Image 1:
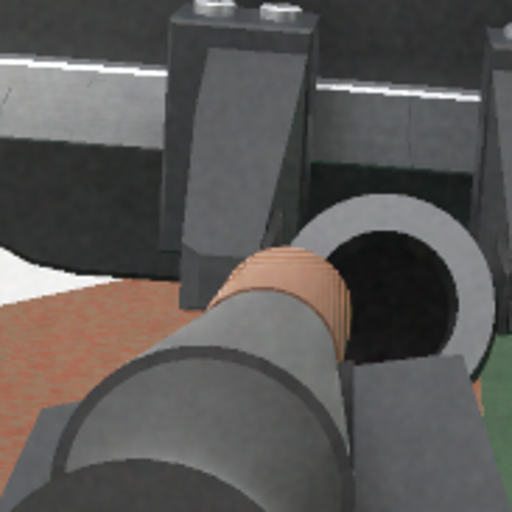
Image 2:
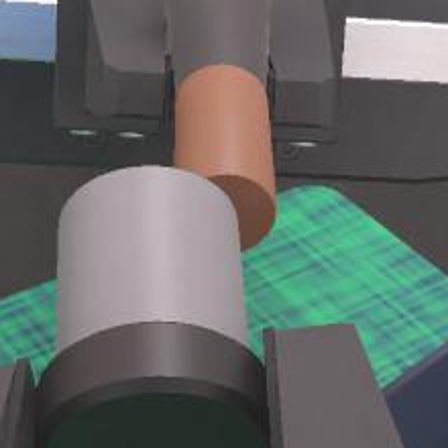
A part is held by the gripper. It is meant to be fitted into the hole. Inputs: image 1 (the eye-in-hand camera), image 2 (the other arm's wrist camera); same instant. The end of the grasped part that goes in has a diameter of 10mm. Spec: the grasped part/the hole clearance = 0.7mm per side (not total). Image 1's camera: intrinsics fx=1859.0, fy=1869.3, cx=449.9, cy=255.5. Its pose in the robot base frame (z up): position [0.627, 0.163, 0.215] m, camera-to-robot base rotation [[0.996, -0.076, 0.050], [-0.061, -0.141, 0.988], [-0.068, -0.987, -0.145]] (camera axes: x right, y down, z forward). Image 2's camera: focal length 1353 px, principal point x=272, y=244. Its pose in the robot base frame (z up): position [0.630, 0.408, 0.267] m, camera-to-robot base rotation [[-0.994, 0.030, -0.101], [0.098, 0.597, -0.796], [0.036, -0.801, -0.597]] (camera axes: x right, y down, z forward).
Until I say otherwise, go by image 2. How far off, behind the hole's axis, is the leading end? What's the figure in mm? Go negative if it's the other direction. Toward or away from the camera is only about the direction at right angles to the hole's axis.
0.4
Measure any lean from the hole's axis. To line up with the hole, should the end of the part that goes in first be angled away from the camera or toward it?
away
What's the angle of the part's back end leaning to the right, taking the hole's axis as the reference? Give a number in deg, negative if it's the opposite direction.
2.0
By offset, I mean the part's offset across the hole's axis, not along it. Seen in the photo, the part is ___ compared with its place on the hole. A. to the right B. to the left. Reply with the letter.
A
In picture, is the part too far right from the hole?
Yes
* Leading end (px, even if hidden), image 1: x=286, y=311
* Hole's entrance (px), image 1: x=384, y=304
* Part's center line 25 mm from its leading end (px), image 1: x=256, y=377
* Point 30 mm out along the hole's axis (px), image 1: x=387, y=284
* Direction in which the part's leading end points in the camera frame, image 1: [-0.01, -0.13, 0.99]
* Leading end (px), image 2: x=225, y=215
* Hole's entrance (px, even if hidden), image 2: x=148, y=228
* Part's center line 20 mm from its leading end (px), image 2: x=221, y=106
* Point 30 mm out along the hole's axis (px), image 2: x=142, y=25
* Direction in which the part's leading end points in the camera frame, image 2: [0.05, 0.61, -0.79]
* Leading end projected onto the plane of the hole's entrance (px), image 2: x=226, y=227
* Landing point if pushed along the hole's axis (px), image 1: x=287, y=312
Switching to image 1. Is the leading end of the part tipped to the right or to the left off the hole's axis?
Right
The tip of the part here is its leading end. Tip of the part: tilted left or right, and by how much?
Right by 1.6°
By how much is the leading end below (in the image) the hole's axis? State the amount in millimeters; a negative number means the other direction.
0.6
